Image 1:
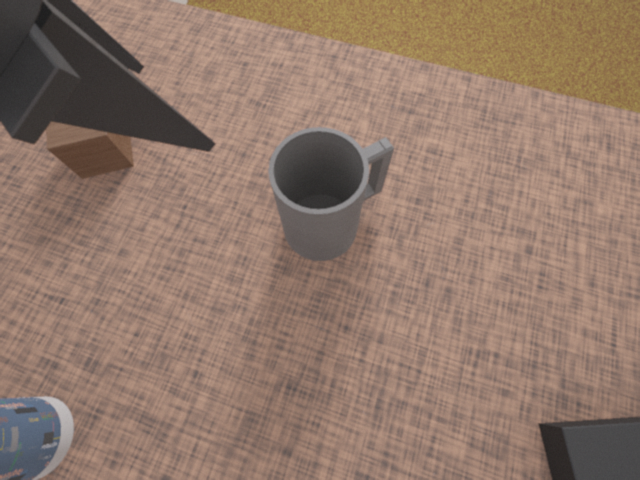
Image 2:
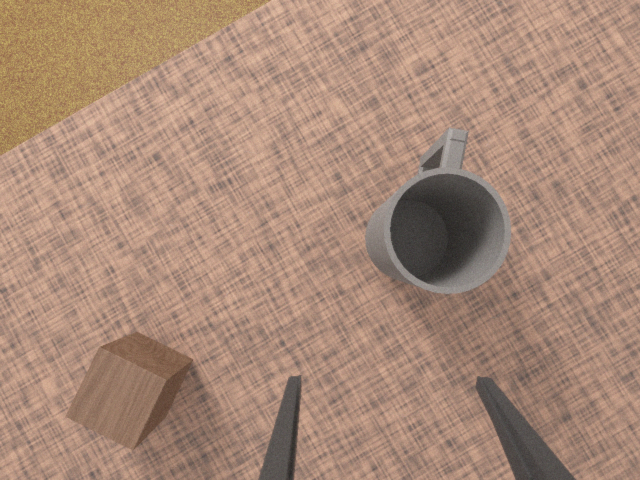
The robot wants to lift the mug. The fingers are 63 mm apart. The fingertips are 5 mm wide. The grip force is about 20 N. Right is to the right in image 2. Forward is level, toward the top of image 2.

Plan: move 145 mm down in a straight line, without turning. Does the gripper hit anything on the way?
No
